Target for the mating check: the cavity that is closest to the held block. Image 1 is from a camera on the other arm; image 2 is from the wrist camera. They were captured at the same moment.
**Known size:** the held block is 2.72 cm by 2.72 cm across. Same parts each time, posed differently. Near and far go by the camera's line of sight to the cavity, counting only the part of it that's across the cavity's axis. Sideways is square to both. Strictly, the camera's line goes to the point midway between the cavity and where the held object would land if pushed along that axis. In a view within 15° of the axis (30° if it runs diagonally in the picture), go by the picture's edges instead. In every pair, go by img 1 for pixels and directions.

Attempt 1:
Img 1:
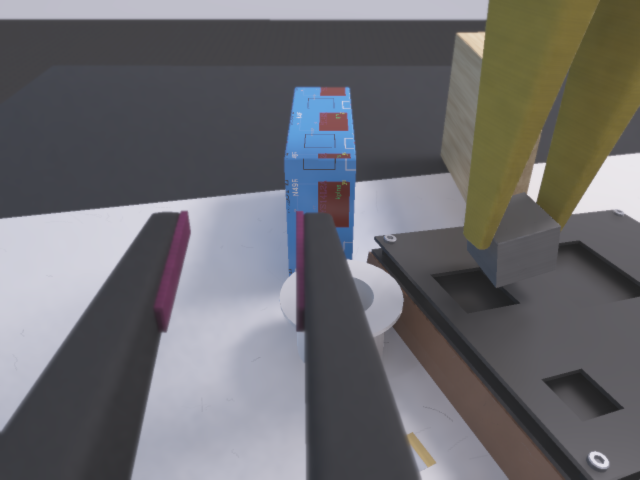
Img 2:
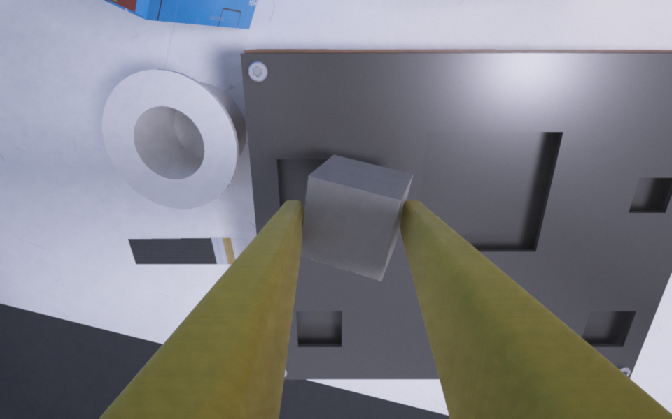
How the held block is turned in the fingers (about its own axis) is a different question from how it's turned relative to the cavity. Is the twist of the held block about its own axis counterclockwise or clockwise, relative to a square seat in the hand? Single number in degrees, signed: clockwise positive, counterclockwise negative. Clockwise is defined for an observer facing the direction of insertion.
8.8
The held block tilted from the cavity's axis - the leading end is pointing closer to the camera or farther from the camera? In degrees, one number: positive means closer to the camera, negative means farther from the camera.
-13.7
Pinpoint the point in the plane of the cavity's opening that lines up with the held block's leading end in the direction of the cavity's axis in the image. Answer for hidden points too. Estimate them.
(502, 280)
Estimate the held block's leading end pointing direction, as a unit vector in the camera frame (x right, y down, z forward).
[0.16, 0.78, 0.60]

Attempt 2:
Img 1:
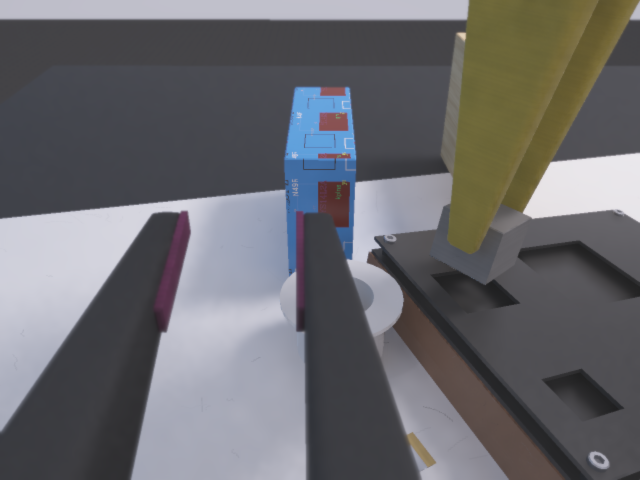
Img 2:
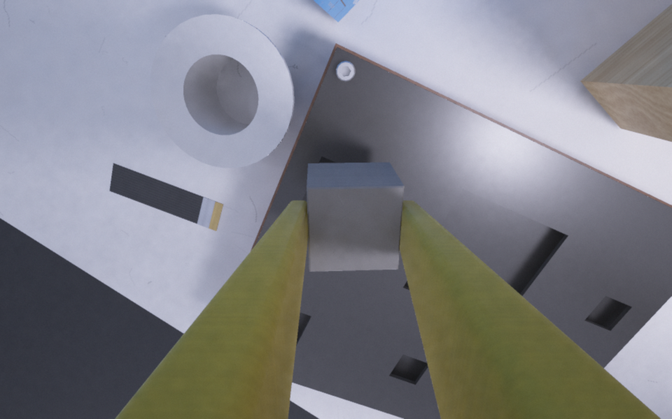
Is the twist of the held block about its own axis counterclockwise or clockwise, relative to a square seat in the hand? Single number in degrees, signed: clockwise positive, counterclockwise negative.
0.0
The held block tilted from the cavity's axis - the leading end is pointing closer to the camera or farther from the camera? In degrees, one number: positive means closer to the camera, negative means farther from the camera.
2.6
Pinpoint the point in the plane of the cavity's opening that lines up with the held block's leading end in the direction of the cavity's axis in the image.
(465, 280)
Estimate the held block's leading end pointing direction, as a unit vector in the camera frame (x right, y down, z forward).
[-0.16, 0.87, 0.47]

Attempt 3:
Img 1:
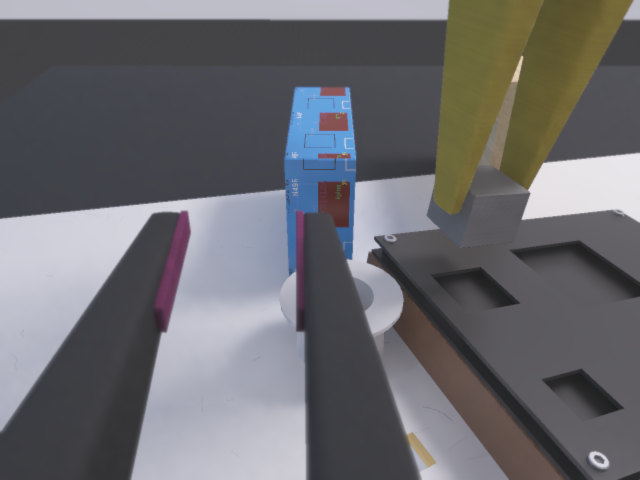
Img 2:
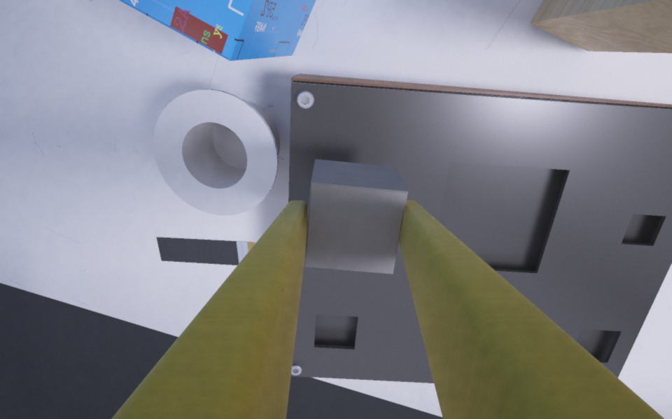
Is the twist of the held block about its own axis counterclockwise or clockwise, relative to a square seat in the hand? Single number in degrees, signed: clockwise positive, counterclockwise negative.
5.8
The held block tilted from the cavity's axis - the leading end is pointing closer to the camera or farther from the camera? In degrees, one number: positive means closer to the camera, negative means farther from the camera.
0.0
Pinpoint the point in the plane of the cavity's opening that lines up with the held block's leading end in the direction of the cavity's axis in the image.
(456, 270)
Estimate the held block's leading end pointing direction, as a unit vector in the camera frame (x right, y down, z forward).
[-0.13, 0.86, 0.50]

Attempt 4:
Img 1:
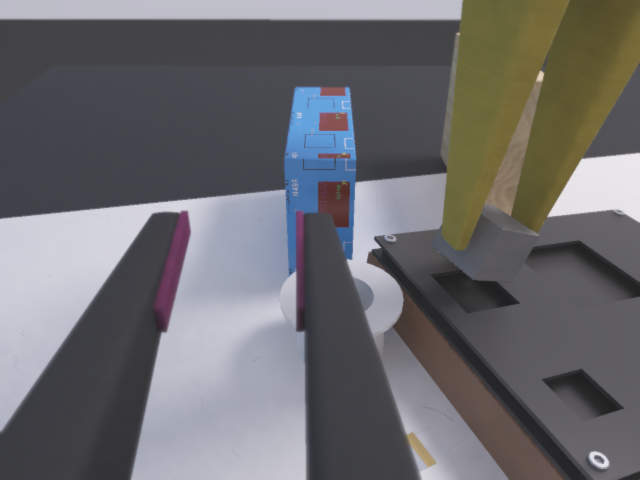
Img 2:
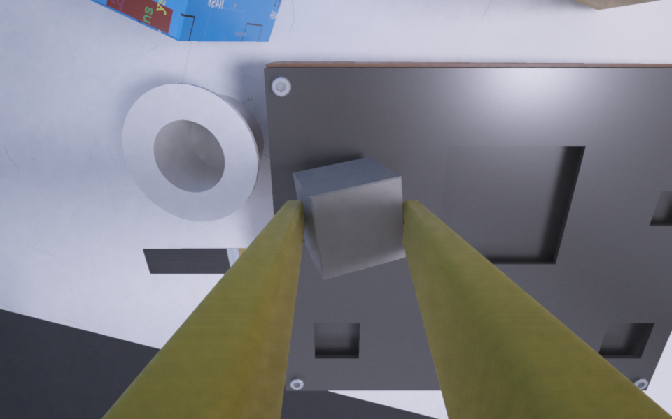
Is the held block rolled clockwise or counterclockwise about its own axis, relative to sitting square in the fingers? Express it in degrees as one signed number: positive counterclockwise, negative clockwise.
7.1
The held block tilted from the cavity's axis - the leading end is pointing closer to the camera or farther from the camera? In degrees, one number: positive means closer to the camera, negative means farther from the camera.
13.0
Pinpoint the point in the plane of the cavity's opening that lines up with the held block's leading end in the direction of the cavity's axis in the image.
(465, 280)
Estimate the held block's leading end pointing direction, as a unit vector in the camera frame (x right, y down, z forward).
[-0.38, 0.86, 0.35]

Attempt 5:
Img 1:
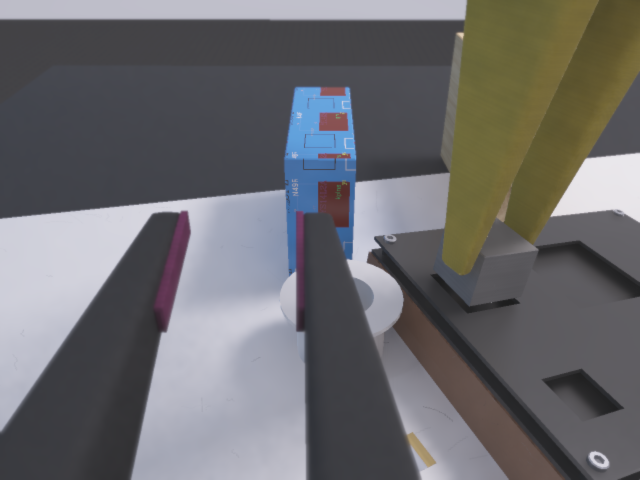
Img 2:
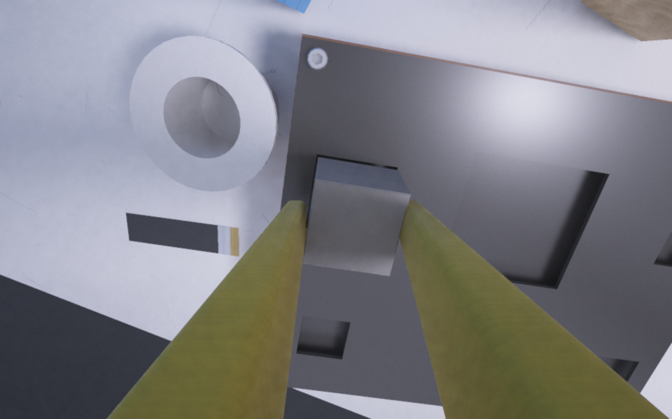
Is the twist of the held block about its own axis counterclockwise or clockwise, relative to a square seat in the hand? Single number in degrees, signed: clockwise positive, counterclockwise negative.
9.6
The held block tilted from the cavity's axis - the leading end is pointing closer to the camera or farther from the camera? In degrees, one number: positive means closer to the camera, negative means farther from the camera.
0.0
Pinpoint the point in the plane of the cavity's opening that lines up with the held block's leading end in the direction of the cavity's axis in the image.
(474, 288)
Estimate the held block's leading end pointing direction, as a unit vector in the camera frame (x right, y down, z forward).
[-0.12, 0.86, 0.50]

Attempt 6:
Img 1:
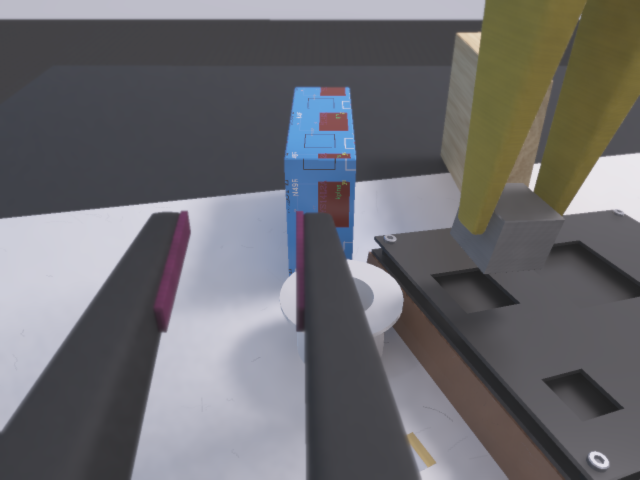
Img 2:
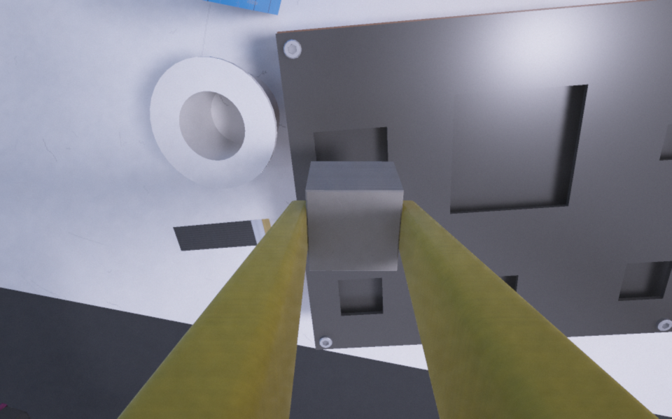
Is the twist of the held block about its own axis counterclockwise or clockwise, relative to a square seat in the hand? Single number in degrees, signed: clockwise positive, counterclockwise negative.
0.0
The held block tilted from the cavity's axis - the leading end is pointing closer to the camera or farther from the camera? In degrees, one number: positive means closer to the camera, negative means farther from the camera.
-2.7
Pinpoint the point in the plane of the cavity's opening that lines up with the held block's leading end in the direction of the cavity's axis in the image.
(479, 296)
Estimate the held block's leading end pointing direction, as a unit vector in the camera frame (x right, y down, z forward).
[-0.15, 0.82, 0.55]
